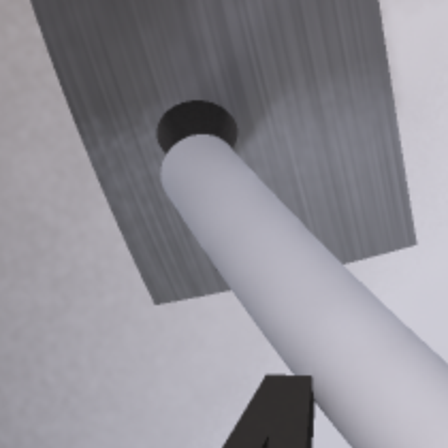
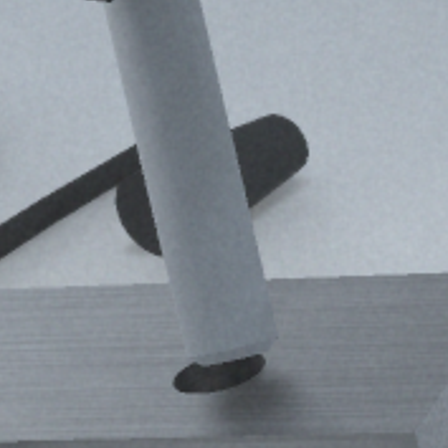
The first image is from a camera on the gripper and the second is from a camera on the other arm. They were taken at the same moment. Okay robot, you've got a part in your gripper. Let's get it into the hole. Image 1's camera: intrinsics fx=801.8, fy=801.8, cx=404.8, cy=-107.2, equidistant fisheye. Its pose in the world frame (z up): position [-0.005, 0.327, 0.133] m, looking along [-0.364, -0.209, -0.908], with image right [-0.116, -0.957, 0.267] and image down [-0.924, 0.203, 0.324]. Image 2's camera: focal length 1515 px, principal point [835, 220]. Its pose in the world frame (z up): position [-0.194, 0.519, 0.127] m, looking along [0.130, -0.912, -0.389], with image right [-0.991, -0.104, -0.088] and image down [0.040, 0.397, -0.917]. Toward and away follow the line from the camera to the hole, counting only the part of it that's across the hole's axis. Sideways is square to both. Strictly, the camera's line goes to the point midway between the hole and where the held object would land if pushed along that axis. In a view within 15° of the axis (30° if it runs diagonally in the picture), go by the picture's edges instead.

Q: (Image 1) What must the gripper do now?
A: Tilt the part's tail end 16 degrees left and 13 degrees farther from the camera, pivoting on its tip. Shift the part 0.6 mm right and 4.1 mm closer to the camera. Then guide it straight in.
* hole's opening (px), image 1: [197, 134]
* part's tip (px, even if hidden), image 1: [195, 167]
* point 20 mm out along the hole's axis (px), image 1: [205, 220]
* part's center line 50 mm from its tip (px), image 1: [350, 352]
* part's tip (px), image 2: [235, 357]
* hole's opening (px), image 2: [219, 371]
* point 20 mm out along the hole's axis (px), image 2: [183, 243]
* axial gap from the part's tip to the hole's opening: 3.0 mm
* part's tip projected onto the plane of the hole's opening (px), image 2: [240, 376]
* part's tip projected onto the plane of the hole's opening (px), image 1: [194, 155]

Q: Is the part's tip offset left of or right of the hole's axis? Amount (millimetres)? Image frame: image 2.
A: right, 2.6 mm
